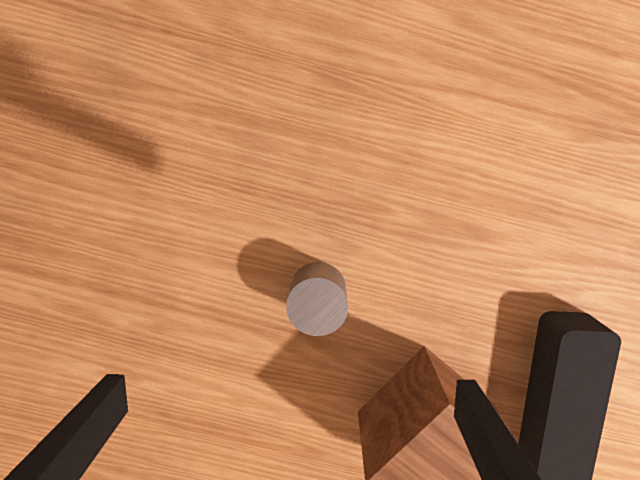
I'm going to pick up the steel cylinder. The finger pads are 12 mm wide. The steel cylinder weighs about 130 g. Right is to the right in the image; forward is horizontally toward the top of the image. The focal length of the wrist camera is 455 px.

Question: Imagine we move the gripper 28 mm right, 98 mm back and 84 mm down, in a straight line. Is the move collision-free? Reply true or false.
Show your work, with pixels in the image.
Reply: Path of the gripper's tip: (289, 395) to (361, 474)
Height above the table: 110 mm to 27 mm
After 91 mm, a finger hits the cube at (455, 449).
Answer: false
